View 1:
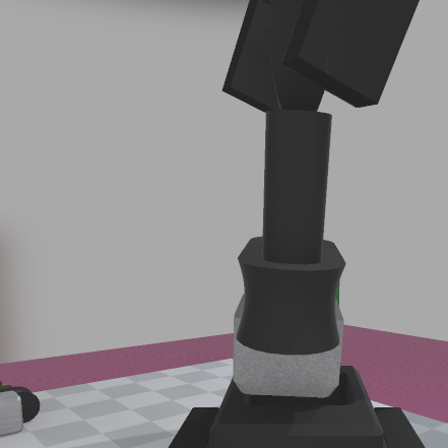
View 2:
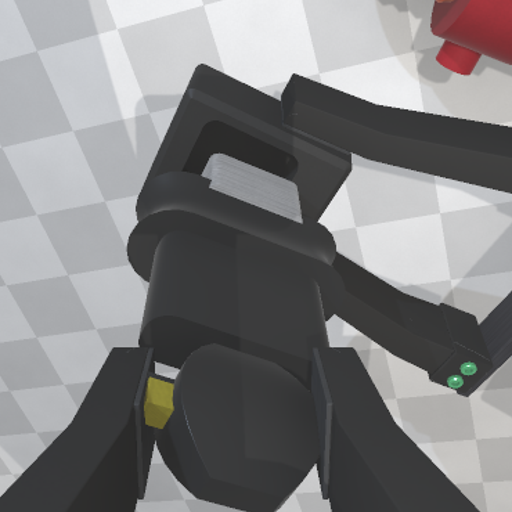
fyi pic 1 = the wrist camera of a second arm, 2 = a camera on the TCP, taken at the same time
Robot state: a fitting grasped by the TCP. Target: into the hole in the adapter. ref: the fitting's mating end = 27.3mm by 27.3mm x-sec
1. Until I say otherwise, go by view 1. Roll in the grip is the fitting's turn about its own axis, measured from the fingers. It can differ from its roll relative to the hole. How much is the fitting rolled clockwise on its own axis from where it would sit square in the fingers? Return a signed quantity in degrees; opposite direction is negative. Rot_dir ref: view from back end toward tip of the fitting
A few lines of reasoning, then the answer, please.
Across its tip, its midline runs from (243, 375) to (327, 379)
Square in the fingers, that would run from (246, 383) to (323, 372)
So it's rolled about 24° clockwise
So: +24

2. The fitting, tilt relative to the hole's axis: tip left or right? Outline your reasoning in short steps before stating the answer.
Tip at (285, 377)
50 mm back along its center line: (294, 194)
If it were straight, that would be at (285, 194)
The difference has a component of 9.8 px right
At about 3.89 px/mm, that's 9.8 / 3.89 = 2.5 mm
Its back end leans asin(2.5 / 50) = 3° that way, so its tip points left
So: Left

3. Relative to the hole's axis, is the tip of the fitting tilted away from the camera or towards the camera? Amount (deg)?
6 degrees away

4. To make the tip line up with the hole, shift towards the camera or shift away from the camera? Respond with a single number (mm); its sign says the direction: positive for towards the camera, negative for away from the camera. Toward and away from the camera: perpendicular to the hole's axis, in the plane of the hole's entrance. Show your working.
View 1: tip at (285, 377), hole at (299, 386)
View 2: tip at (237, 198), hole at (234, 178)
Let g be the gap along the axis, d the offset away from view 1's camera, and s the offset to the right in view 1
s ≈ -3.7 mm
In view 1 it looks 2.4 mm out along the axis: 0.95 g + 0.32 d = 2.4
In view 2 it looks 2.1 mm across the axis (right is positive): -0.97 d + 0.24 s = 2.1
Solving: g = 3.6 mm, d = -3.1 mm
So: -3.1

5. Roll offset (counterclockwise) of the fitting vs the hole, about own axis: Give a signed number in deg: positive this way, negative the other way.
0

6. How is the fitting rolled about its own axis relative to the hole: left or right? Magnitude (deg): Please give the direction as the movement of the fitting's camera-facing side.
0 degrees
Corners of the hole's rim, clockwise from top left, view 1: (251, 371), (346, 371), (357, 405), (240, 405)
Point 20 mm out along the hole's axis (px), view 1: (299, 318)
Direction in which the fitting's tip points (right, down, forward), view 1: [-0.05, 0.96, 0.28]
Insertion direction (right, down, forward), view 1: [0.00, 0.98, 0.19]
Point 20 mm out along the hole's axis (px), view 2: (226, 215)
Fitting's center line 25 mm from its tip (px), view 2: (238, 248)
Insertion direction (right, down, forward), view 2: [0.11, -0.57, 0.81]
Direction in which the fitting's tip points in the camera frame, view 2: [0.00, -0.57, 0.82]
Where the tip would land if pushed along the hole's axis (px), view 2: (238, 192)
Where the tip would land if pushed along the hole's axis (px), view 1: (286, 390)
